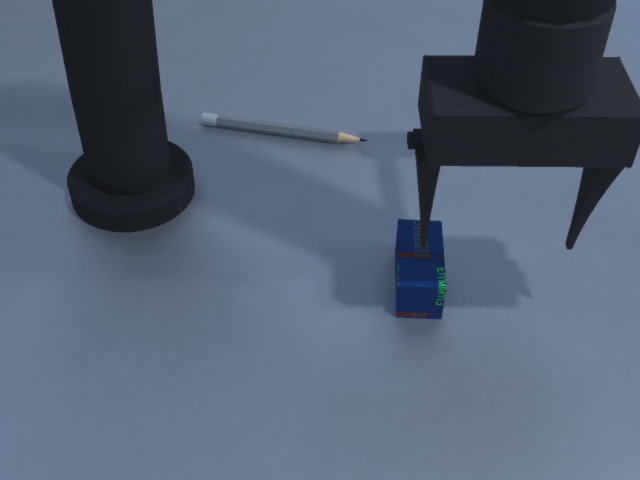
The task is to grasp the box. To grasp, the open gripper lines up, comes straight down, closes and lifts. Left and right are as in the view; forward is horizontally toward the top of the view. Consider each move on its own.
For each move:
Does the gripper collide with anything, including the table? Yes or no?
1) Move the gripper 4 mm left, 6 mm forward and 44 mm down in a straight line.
Yes
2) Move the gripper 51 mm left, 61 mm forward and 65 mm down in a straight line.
Yes
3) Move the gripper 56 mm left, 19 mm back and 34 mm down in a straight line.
No
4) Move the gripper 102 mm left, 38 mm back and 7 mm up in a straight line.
No
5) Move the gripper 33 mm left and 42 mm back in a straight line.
No
